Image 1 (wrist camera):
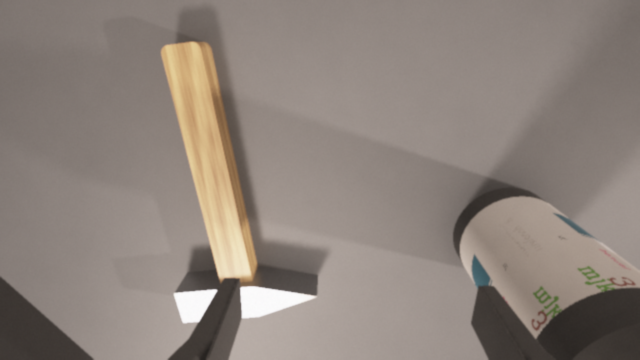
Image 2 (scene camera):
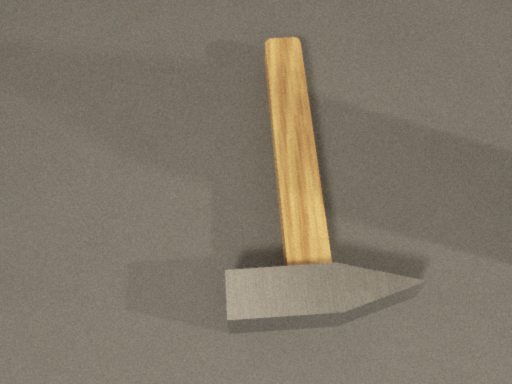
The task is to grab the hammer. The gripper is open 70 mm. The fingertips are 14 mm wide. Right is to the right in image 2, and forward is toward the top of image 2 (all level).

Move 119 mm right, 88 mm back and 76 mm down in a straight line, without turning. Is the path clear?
No
